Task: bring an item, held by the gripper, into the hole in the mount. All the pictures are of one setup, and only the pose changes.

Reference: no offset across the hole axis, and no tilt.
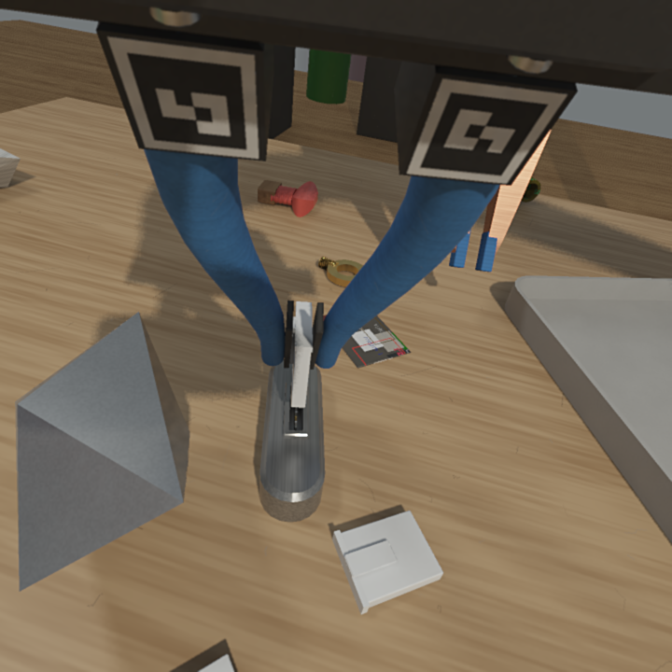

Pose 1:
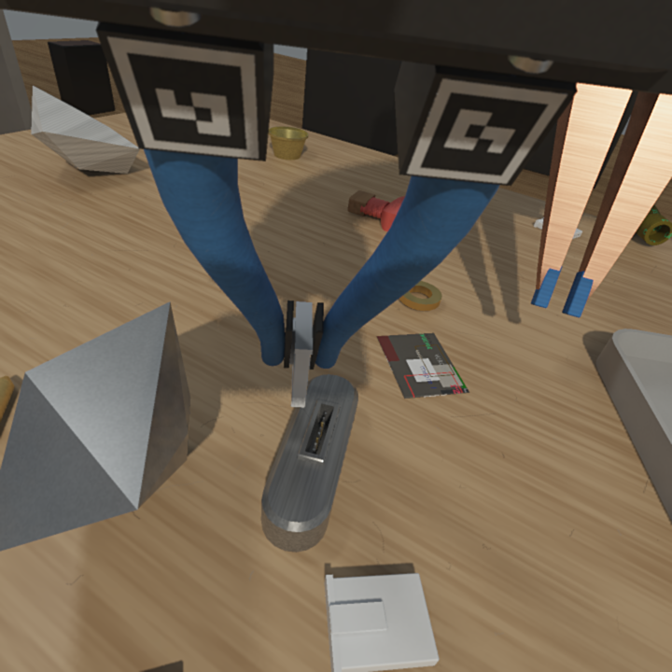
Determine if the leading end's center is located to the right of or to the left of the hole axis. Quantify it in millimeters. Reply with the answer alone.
10.0 mm left
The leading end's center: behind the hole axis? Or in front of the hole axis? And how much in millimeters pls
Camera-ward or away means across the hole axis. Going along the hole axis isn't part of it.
13.2 mm behind
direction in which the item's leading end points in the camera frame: [-0.12, 0.75, 0.65]

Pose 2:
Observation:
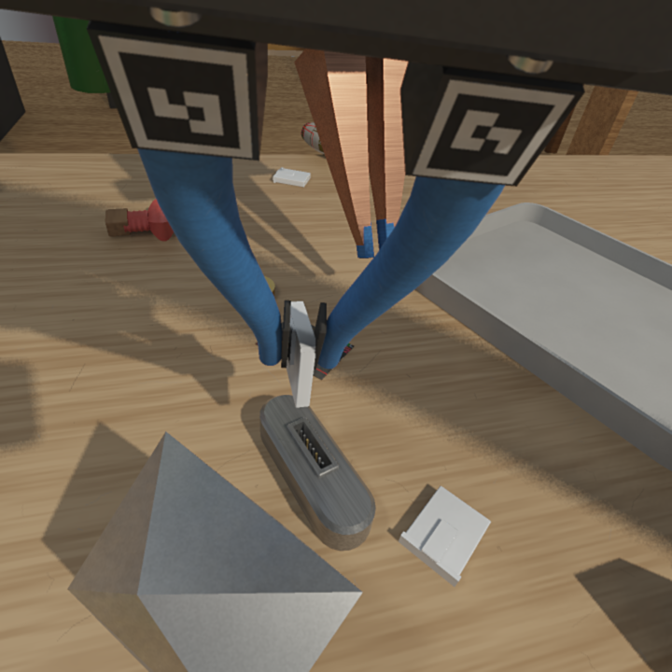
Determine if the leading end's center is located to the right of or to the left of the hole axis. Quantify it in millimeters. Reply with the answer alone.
7.5 mm left
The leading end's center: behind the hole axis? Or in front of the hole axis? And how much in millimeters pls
6.6 mm behind
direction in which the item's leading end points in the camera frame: [-0.12, 0.77, 0.63]

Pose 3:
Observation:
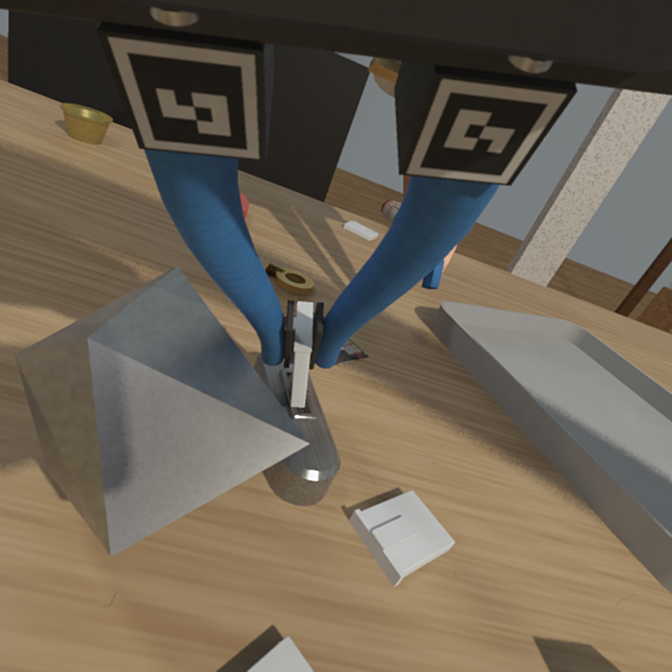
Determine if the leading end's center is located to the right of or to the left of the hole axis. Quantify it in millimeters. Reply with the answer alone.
0.9 mm left
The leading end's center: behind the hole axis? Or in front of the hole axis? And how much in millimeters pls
2.2 mm in front
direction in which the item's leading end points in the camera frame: [-0.12, 0.77, 0.63]

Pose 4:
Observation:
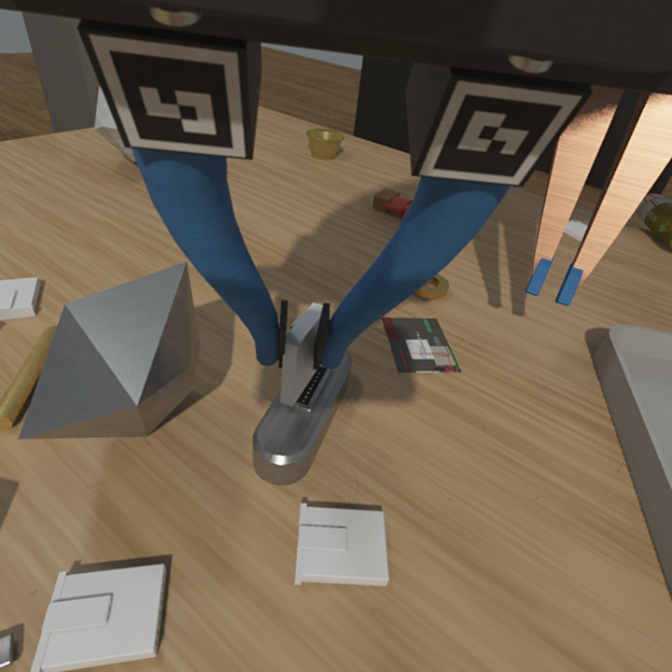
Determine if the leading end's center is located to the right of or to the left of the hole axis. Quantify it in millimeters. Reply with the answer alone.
4.6 mm left
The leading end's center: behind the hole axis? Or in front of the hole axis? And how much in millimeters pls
11.8 mm in front
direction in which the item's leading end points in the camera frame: [-0.12, 0.77, 0.63]

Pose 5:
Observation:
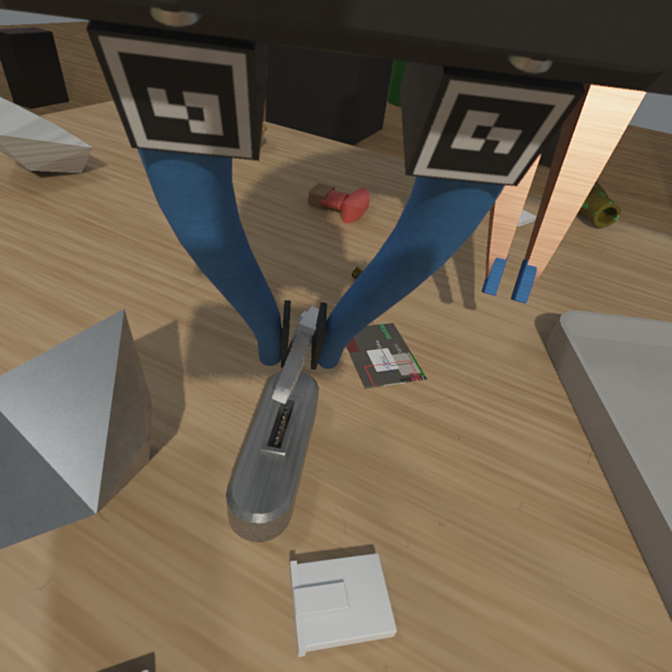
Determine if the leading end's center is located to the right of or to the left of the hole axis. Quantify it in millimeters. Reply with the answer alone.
0.7 mm right
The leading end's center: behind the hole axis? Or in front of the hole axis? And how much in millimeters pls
4.0 mm behind
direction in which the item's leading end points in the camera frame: [-0.36, 0.88, 0.31]

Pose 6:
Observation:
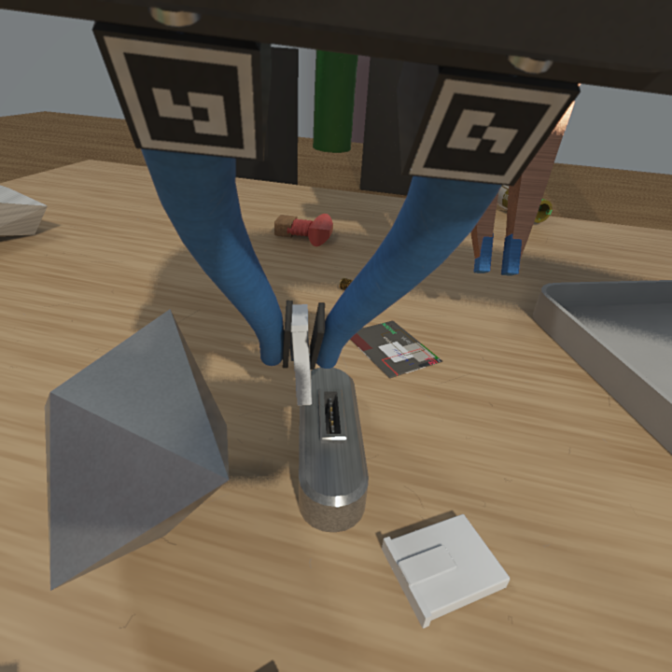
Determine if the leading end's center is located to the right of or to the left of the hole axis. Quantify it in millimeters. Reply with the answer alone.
10.4 mm left
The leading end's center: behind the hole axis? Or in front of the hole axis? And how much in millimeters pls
2.0 mm behind
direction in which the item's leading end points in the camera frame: [0.03, 0.94, 0.34]

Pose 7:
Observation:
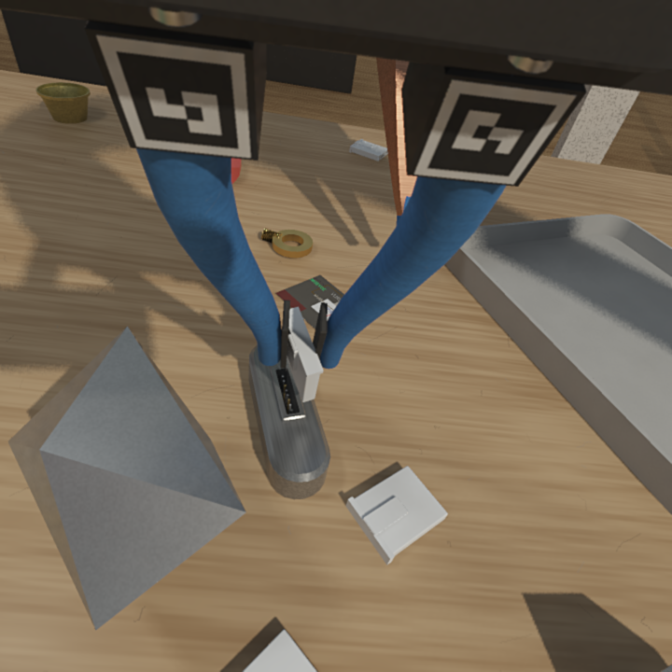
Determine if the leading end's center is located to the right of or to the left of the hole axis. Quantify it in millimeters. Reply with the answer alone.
3.8 mm right
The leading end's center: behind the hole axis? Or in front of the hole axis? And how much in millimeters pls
1.4 mm in front
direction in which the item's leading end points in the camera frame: [-0.11, 0.45, 0.89]
